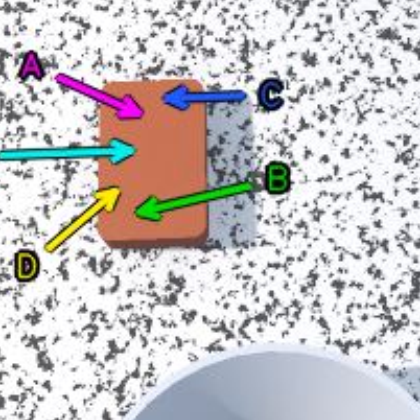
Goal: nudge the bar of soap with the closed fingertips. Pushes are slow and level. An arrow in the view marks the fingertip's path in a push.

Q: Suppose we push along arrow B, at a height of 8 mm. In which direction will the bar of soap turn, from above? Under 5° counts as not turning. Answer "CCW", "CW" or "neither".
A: CW

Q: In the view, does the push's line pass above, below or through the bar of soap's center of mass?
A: Below it
